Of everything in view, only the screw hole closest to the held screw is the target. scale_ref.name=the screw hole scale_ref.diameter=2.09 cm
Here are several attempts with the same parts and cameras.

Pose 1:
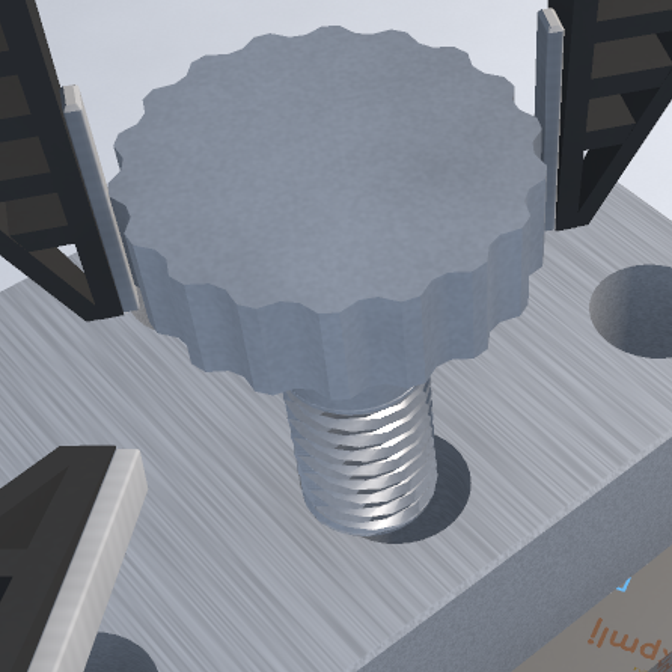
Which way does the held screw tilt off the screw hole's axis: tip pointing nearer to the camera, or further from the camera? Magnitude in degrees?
0 deg
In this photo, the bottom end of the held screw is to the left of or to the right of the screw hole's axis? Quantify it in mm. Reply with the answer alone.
left, 4.2 mm
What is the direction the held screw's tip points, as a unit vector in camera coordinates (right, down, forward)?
[-0.02, 0.62, 0.78]

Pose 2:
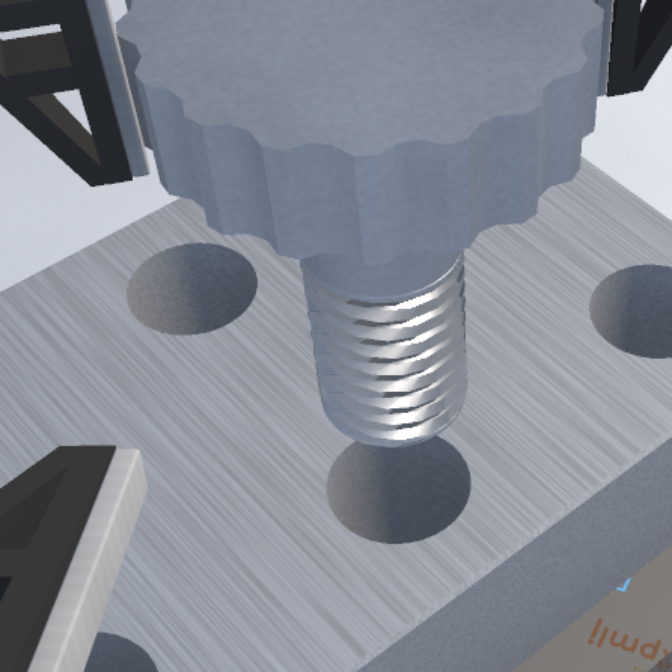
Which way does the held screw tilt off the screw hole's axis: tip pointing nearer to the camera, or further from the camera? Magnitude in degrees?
0 deg
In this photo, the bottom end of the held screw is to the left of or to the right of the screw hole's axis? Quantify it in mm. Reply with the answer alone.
right, 0.4 mm
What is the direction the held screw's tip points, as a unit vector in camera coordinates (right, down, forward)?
[-0.03, 0.62, 0.78]

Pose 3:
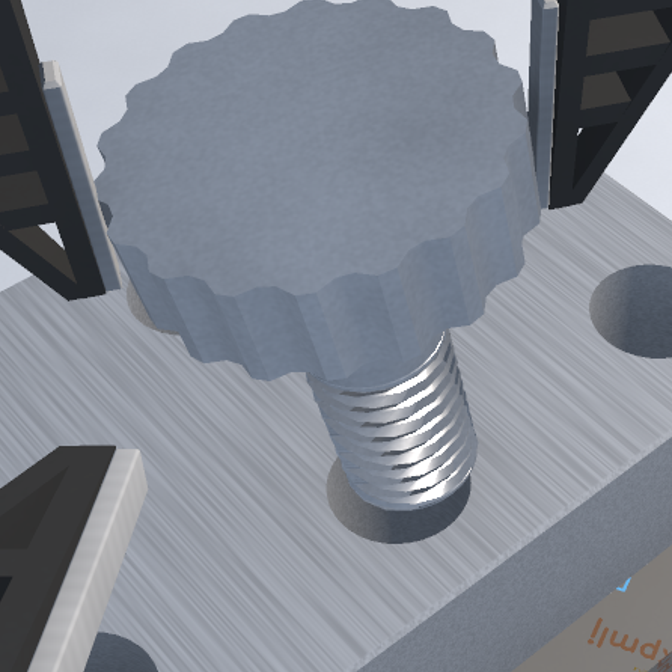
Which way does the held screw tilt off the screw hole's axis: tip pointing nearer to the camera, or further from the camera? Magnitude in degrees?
further, 1 deg
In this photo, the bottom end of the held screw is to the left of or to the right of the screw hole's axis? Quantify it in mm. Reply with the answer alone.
right, 2.1 mm
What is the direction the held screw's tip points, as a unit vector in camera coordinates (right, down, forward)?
[0.11, 0.59, 0.80]

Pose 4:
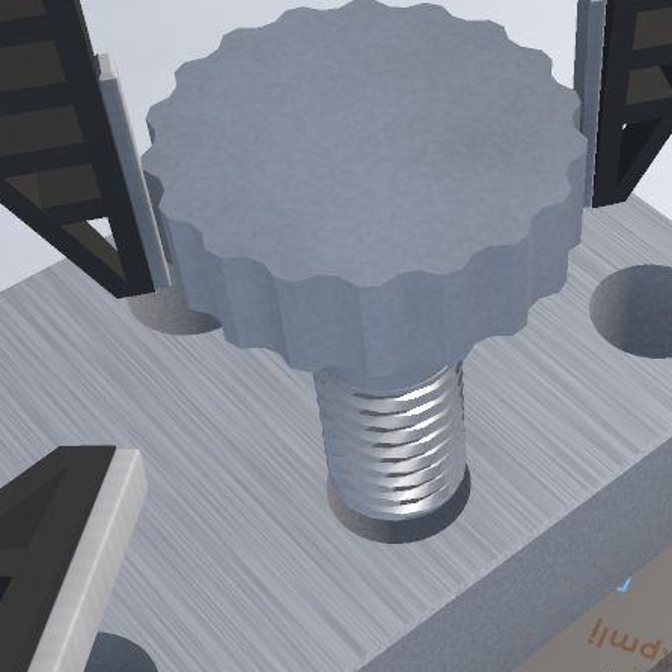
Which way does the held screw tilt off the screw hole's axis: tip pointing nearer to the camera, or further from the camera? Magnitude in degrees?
0 deg
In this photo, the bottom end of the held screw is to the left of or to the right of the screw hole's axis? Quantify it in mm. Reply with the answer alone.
0.0 mm
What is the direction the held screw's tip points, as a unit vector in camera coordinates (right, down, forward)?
[-0.02, 0.62, 0.78]
